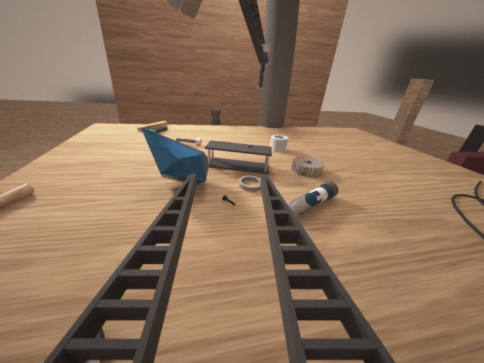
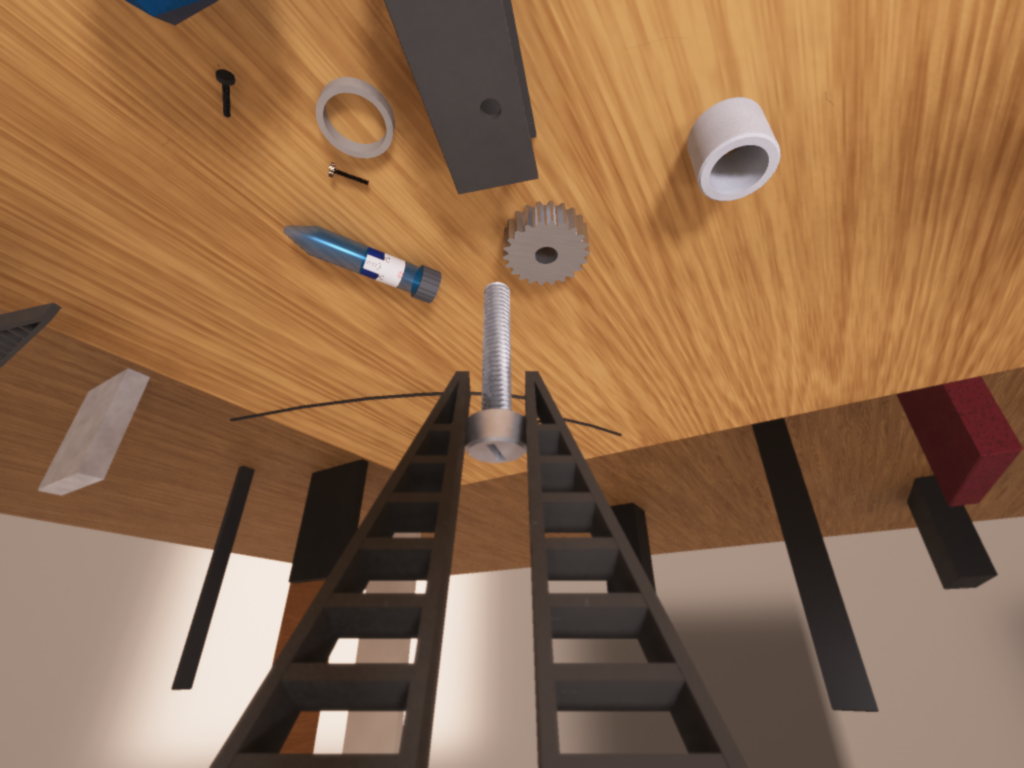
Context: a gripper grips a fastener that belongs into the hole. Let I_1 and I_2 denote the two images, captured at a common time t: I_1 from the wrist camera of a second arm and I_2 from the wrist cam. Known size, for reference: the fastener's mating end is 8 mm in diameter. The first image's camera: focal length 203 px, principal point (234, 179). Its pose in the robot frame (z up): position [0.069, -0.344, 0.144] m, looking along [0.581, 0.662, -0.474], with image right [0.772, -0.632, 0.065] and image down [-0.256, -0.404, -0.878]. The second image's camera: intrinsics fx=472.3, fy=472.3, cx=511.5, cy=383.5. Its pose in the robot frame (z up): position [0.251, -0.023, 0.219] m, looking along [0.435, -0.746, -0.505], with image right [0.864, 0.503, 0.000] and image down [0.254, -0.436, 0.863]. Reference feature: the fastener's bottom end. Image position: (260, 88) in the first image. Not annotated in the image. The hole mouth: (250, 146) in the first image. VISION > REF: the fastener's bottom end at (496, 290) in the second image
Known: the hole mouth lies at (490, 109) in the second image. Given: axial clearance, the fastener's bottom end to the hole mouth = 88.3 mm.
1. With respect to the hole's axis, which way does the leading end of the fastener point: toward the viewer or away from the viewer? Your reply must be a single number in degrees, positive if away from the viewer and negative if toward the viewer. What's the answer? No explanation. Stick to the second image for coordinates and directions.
1

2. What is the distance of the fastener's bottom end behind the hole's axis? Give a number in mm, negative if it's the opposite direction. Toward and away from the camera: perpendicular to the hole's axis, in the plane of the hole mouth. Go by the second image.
4.0

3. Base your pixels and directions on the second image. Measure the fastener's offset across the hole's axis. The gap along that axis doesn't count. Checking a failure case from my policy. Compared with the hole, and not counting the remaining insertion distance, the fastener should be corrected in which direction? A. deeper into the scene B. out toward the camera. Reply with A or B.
B

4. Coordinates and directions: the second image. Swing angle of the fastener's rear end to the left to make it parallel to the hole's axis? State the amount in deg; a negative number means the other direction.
1
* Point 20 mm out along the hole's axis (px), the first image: (251, 134)
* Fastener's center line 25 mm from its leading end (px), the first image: (262, 68)
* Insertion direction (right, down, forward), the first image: [-0.07, 0.88, 0.47]
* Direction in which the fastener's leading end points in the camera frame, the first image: [-0.06, 0.89, 0.46]
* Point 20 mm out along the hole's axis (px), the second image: (489, 140)
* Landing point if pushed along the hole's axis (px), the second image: (500, 120)
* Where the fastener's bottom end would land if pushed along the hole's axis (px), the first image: (253, 146)
